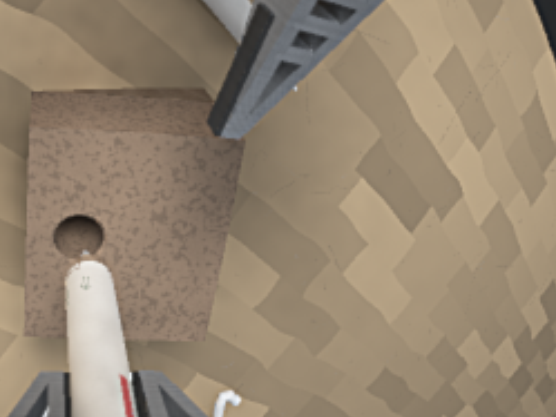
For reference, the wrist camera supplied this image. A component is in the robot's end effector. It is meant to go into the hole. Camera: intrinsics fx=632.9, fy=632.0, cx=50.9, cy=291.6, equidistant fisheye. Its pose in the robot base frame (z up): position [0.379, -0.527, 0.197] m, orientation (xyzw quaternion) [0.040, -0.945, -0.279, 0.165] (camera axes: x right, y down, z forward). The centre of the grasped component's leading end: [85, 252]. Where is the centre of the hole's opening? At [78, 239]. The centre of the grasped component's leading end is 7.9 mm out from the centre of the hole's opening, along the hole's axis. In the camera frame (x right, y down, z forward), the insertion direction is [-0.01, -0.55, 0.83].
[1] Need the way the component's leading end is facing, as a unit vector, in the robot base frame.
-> [-0.30, 0.06, -0.95]
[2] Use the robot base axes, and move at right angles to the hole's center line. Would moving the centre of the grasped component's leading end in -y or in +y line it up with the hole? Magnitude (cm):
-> 0.01 cm +y
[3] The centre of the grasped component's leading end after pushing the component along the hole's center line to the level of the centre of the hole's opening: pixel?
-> [84, 239]
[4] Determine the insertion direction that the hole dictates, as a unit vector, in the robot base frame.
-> [-0.28, -0.04, -0.96]
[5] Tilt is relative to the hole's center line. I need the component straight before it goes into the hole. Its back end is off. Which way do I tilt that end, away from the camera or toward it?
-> Away from the camera.
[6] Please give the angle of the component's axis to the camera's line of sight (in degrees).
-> 24
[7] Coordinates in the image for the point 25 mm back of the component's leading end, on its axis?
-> [90, 292]
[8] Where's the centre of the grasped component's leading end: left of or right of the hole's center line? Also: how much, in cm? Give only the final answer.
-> 0.16 cm right
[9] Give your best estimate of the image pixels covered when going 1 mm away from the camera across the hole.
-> 2.9
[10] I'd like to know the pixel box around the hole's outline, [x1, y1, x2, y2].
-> [53, 217, 103, 260]
